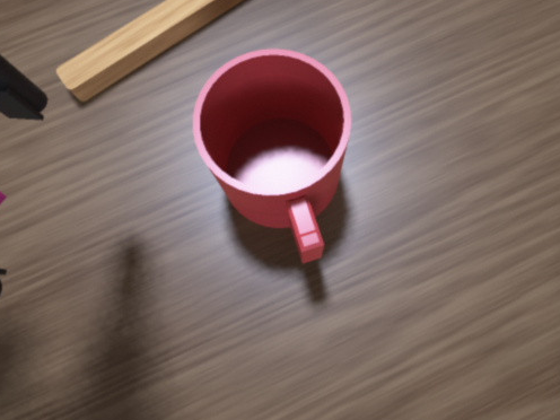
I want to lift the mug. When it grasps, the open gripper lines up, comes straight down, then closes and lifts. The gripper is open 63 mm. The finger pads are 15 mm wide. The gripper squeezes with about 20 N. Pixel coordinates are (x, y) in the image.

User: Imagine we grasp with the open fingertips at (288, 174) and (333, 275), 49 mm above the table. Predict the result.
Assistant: It's held firmly, and lifts cleanly.
